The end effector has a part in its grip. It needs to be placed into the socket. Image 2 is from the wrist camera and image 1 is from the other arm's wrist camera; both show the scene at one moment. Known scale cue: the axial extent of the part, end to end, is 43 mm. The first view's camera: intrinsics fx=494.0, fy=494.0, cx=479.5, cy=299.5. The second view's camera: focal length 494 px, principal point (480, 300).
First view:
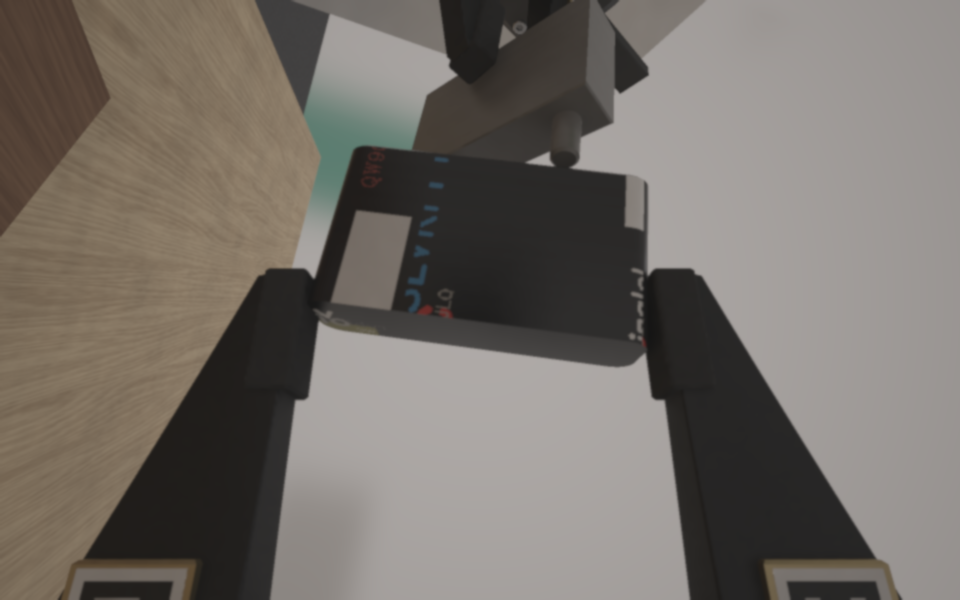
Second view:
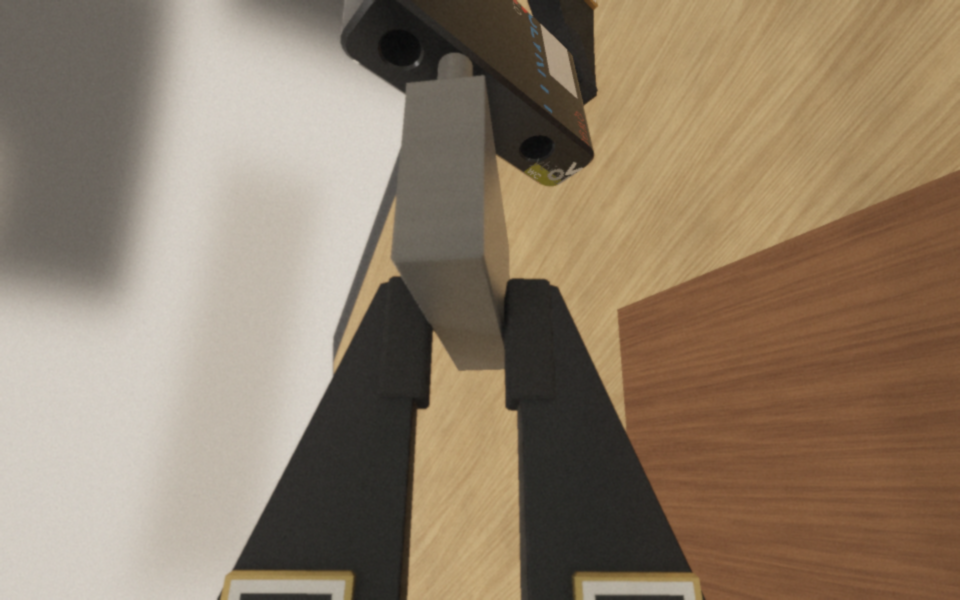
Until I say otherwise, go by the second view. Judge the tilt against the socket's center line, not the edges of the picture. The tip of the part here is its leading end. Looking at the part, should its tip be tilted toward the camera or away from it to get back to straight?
away
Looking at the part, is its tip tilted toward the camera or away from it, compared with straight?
toward
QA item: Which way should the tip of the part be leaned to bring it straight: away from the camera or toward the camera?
The tip should be leaned 4.0° away from the camera.
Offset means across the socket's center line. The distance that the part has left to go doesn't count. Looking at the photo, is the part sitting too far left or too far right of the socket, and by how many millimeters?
Too far left, 1.8 mm
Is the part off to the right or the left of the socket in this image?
The left
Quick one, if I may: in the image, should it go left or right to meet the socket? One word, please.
right
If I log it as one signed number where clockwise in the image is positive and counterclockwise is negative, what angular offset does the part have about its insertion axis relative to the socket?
39.5°
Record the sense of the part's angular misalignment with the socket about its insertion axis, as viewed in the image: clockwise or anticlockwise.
clockwise
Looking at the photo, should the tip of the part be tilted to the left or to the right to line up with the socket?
To the left.
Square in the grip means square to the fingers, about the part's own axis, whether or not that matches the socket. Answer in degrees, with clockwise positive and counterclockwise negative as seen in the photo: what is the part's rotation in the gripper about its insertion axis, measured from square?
-8.8°
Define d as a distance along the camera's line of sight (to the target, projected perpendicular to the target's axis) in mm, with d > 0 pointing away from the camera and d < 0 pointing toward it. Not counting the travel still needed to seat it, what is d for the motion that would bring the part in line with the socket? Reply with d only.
-6.8
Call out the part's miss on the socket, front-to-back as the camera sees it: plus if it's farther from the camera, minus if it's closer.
+6.8 mm
